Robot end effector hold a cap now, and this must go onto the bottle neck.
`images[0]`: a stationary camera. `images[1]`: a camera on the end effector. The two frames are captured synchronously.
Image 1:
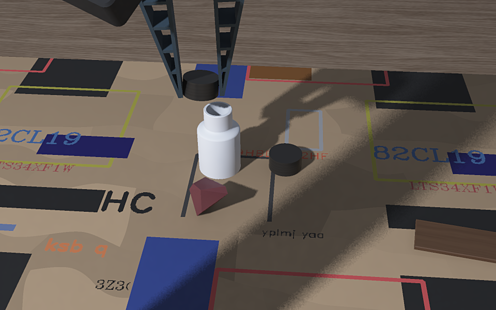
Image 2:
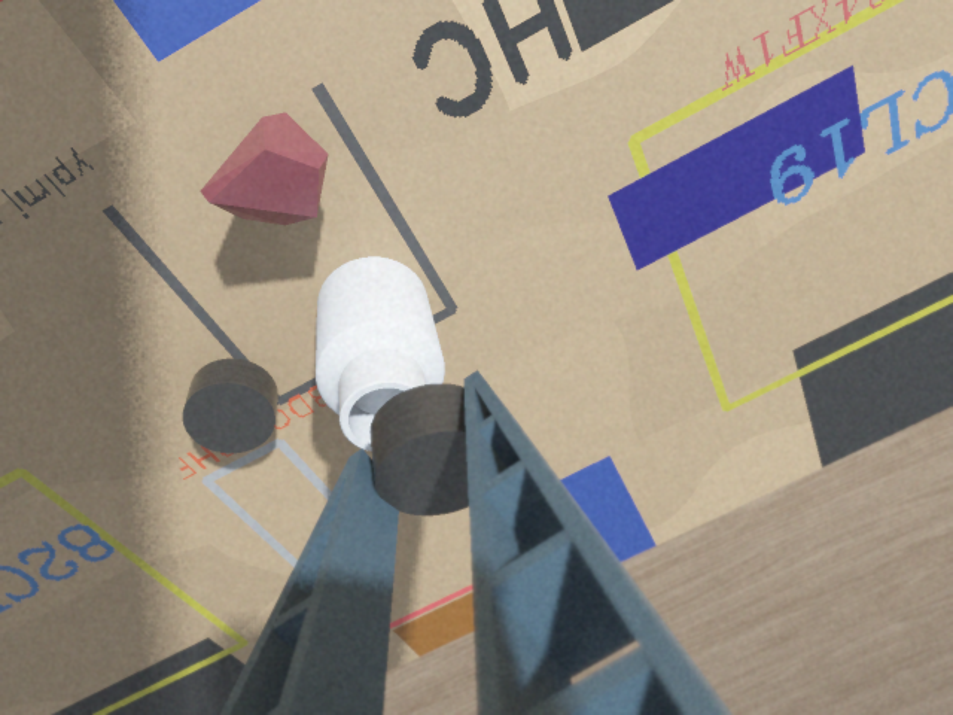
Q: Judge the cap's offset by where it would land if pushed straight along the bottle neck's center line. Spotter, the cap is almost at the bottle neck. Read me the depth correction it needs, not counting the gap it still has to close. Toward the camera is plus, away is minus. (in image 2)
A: -8.4 mm

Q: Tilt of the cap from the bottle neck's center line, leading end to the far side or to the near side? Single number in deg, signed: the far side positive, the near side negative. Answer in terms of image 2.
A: -8.7

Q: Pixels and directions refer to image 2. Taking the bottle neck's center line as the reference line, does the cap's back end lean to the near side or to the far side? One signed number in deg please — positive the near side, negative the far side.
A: -8.7

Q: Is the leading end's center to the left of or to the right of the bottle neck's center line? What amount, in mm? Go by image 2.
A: 10.7 mm right

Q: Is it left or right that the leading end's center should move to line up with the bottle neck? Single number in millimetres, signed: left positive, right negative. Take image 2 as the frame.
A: 10.7

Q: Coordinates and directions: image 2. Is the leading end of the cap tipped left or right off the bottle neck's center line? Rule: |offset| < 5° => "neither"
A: neither

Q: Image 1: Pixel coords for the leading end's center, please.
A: [200, 93]

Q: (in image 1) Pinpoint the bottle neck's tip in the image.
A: [217, 109]

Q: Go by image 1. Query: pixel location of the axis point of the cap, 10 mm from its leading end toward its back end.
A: [200, 82]

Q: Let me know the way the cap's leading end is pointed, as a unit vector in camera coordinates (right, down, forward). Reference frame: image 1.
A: [-0.06, 0.86, 0.50]

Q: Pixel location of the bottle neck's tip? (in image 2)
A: [386, 418]

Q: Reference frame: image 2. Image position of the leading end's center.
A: [431, 426]

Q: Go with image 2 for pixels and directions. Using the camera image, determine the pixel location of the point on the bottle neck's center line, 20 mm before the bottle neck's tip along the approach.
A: [392, 469]

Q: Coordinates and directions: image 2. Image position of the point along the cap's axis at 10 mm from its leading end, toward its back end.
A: [437, 459]

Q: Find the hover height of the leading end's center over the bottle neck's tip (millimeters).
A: 16.7

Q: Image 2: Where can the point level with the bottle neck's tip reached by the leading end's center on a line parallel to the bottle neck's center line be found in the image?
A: [423, 386]

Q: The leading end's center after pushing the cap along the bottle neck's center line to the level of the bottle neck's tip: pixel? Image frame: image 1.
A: [201, 110]
